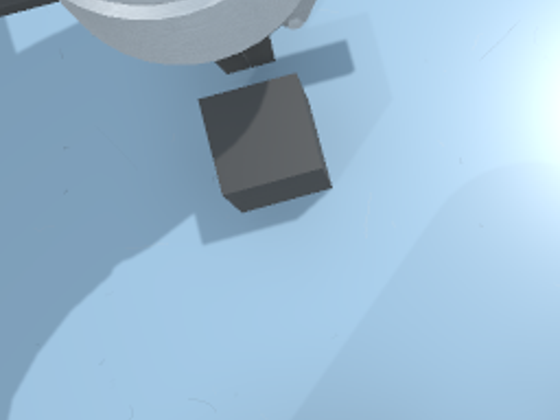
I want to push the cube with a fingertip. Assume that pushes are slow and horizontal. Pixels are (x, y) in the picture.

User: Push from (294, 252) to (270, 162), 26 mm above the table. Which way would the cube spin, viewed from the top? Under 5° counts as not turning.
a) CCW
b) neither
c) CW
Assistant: b
